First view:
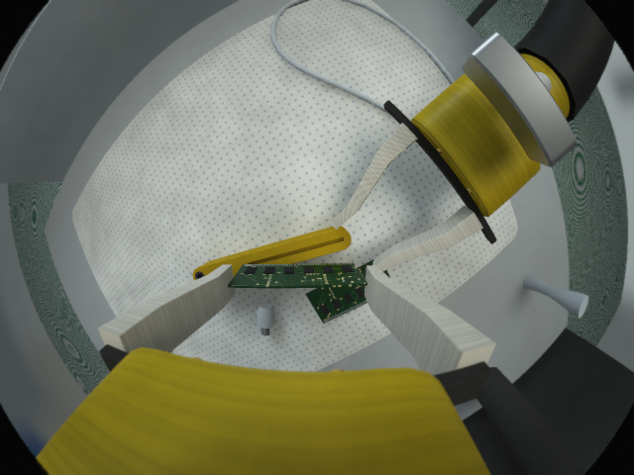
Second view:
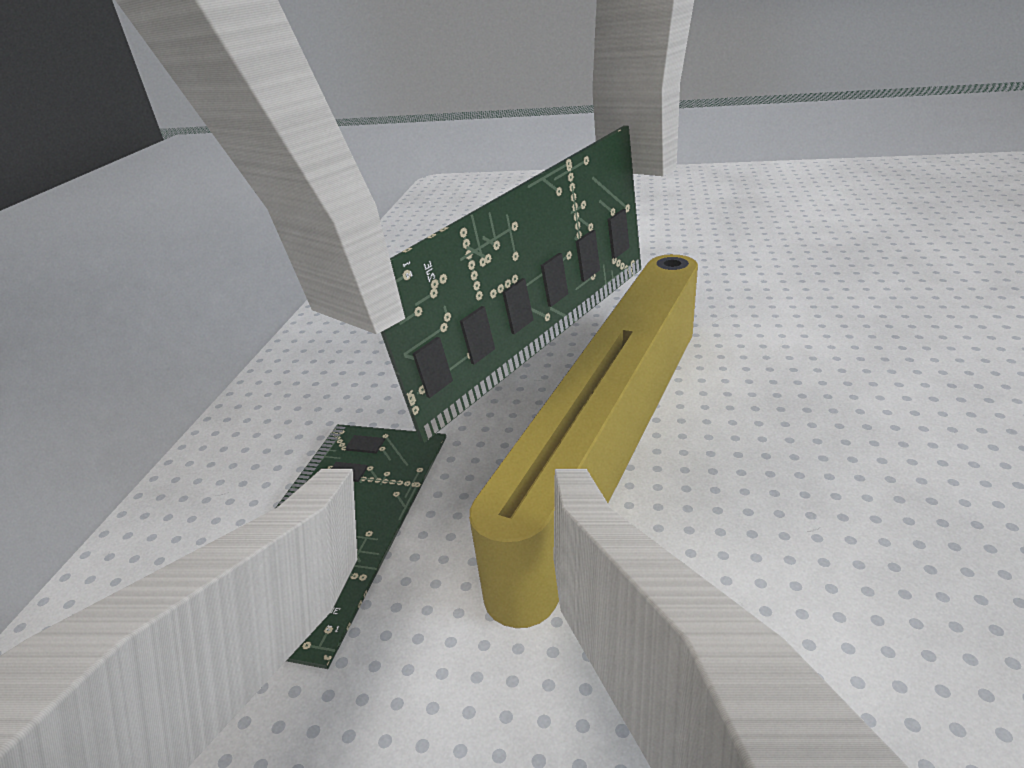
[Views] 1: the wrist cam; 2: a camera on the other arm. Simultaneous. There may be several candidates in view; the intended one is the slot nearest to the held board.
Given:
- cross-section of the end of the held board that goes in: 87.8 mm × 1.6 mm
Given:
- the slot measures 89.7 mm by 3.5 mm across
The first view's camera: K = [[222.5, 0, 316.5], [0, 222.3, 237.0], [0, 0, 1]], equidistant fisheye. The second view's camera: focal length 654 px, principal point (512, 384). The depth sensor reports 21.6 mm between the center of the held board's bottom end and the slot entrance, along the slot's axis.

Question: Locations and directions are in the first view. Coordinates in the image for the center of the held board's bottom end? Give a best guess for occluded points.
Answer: (298, 264)
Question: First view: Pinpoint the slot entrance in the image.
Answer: (293, 252)
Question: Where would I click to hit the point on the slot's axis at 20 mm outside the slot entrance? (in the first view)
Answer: (290, 258)
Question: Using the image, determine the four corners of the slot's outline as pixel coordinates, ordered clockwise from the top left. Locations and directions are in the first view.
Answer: (247, 263), (342, 237), (343, 240), (248, 266)
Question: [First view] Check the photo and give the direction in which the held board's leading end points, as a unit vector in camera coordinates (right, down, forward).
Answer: [-0.07, -0.21, 0.97]
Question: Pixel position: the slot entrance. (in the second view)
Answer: (577, 407)
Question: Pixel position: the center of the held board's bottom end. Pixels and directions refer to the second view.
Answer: (545, 343)
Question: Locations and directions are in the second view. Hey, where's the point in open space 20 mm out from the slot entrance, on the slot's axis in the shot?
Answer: (575, 345)
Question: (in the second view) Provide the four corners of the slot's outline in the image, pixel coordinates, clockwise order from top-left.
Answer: (622, 330), (632, 331), (512, 517), (498, 513)
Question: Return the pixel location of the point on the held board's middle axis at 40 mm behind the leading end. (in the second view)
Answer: (516, 194)
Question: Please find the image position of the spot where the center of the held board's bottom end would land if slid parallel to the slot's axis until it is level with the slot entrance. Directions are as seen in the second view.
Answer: (550, 411)
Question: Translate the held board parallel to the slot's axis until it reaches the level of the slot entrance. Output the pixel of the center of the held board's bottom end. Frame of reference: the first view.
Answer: (300, 258)
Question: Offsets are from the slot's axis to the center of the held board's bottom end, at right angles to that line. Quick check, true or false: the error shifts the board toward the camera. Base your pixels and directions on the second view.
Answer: True
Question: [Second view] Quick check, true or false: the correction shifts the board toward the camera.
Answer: False
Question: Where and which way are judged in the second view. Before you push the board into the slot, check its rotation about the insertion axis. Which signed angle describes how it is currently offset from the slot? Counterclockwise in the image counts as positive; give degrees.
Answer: -16°
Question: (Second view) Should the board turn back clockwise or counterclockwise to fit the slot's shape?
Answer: counterclockwise
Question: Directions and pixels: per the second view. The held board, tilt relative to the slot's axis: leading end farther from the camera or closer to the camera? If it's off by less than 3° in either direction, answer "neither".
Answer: neither
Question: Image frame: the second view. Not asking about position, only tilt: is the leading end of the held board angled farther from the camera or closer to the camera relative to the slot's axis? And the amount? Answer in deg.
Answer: farther, 1°
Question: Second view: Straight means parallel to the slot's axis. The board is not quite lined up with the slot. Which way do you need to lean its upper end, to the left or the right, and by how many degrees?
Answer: To the right, 6°
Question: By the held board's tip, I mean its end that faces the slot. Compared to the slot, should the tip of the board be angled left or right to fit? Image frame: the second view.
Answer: Left.
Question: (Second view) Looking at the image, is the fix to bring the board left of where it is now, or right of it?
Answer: The fix is to bring it right.
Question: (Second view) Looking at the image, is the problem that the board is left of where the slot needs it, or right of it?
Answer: It's left of it.
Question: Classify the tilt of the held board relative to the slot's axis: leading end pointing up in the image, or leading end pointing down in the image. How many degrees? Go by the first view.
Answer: up, 4°
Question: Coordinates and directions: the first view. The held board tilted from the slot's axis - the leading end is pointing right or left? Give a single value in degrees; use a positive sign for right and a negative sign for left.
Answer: -5
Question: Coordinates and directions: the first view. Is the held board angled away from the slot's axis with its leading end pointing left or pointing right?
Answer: left
